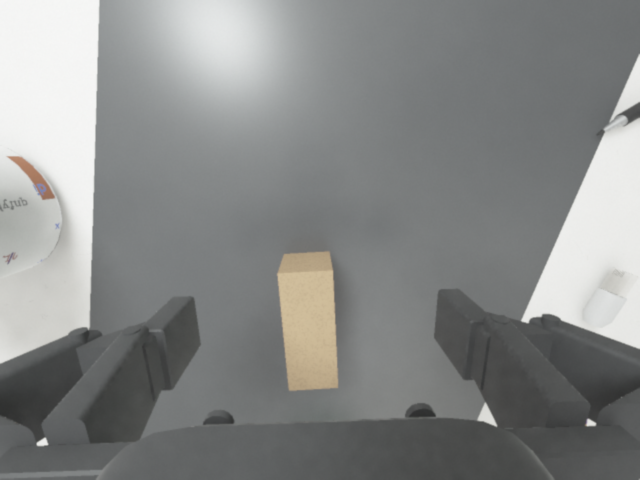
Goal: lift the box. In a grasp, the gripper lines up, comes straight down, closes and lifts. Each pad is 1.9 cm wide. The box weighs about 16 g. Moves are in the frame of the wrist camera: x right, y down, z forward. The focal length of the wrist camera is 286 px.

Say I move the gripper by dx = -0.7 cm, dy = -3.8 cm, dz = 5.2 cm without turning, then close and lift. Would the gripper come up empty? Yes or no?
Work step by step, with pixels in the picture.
Open fingertips: (224, 228) and (385, 224)
Their height above the table: 1.0 cm
Way in: clear.
Between the pads: nothing. They close 0.9 cm to the side of it.
Answer: Yes

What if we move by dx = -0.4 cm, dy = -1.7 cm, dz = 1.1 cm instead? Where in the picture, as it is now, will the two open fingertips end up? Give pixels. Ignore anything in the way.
(199, 273) and (415, 267)

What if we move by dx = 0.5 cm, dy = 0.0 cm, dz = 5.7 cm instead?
(247, 293) and (404, 289)

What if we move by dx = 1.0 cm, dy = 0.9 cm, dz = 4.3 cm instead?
(251, 316) and (422, 311)

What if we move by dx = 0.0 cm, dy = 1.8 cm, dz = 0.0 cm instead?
(197, 369) and (434, 361)
